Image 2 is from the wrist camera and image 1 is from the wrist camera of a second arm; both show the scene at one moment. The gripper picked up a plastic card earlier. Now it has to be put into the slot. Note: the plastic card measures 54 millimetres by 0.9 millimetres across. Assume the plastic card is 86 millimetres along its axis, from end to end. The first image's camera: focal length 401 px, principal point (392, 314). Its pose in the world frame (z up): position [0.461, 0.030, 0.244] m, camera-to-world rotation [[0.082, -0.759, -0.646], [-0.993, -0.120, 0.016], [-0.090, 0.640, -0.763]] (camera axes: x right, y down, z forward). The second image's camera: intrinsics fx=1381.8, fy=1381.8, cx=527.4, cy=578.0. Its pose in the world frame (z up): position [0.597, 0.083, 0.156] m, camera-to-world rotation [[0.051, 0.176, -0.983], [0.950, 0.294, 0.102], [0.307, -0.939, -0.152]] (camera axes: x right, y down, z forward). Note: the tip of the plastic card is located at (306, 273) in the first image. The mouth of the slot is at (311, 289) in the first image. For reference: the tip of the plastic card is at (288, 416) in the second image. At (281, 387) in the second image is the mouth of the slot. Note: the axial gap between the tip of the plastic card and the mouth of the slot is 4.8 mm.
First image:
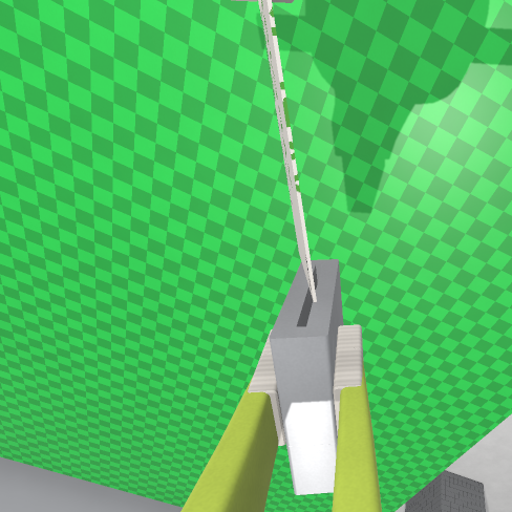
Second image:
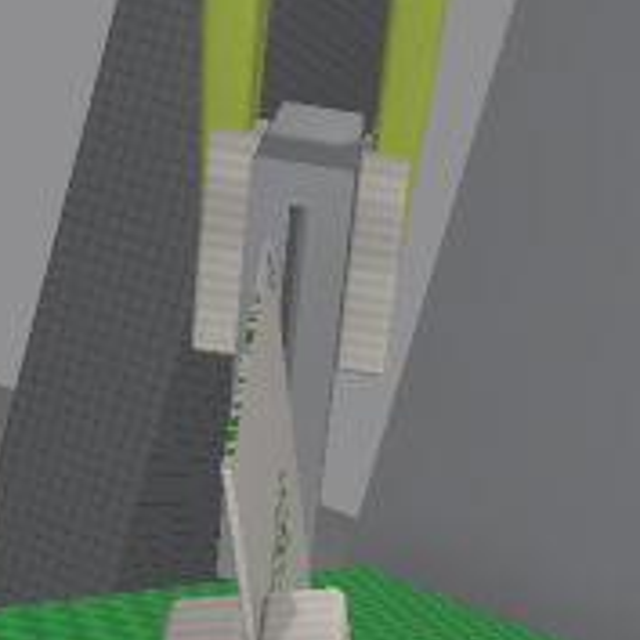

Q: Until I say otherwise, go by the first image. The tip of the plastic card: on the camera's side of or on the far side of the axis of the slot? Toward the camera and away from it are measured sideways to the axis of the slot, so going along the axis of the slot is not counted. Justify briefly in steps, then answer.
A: The first image: tip at (306, 273), slot at (311, 289)
The second image: tip at (288, 416), slot at (281, 387)
Let g be the gap along the axis, d the offset away from the first image's camera, and s the offset to the right in the first image
s ≈ -1.2 mm
In the first image it looks 5.5 mm out along the axis: 0.94 g + 0.35 d = 5.5
In the second image it looks 4.0 mm out along the axis: 0.33 g + 0.91 d + 0.25 s = 4.0
Solving: g = 4.7 mm, d = 3.0 mm
So: Far side
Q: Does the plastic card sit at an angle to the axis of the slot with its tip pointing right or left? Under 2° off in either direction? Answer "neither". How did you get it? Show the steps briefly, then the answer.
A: Tip at (306, 273)
50 mm back along its center line: (279, 103)
If it were straight, that would be at (287, 103)
The difference has a component of 8.0 px left
At about 3.67 px/mm, that's 8.0 / 3.67 = 2.2 mm
Its back end leans asin(2.2 / 50) = 3° that way, so its tip points right
So: Right
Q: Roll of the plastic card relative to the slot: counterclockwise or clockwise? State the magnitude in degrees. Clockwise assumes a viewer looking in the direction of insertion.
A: Counterclockwise, 12°
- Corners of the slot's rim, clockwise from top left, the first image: (315, 264), (322, 264), (306, 326), (296, 327)
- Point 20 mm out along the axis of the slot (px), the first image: (305, 229)
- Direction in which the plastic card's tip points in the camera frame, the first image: [0.06, 0.91, 0.42]
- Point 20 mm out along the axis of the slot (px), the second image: (270, 433)
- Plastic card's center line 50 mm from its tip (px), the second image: (276, 562)
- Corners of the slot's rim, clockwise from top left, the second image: (289, 204), (308, 207), (274, 549), (257, 547)
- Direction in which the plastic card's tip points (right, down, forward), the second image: [-0.12, -0.46, 0.88]
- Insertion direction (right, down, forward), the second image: [-0.08, -0.45, 0.89]
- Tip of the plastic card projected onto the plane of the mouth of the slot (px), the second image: (290, 405)
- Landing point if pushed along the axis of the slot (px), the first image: (307, 286)
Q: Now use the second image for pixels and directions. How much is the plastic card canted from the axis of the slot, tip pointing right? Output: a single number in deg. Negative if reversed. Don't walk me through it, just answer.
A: -3
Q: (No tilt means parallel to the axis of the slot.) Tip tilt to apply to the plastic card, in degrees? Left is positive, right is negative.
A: -3°
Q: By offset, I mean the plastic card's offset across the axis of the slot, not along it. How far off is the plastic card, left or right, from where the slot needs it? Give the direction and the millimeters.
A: 1.9 mm right
